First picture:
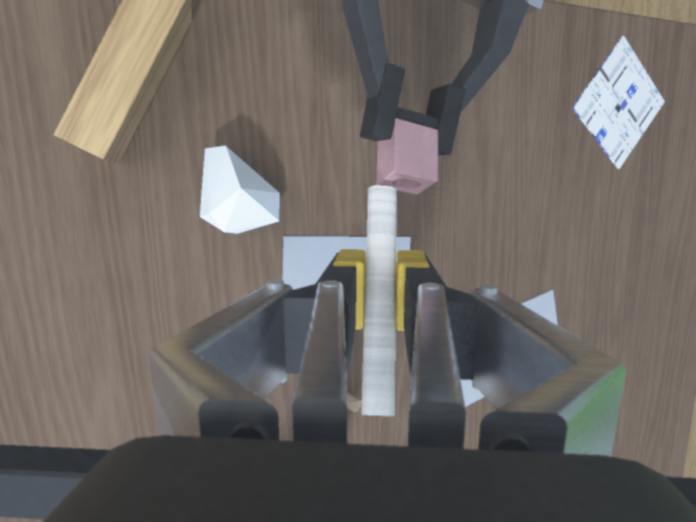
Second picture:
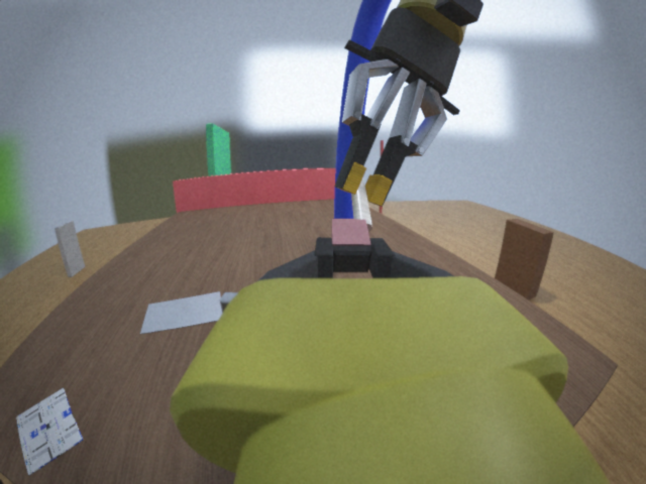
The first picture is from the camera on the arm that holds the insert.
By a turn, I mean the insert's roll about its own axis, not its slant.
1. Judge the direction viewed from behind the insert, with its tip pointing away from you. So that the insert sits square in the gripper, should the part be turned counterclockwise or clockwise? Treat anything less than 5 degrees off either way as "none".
Counterclockwise
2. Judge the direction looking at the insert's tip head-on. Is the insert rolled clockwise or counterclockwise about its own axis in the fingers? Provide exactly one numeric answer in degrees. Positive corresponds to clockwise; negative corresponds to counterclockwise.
-9.2
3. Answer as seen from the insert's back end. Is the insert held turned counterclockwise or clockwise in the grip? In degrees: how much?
Clockwise, 9.2 degrees
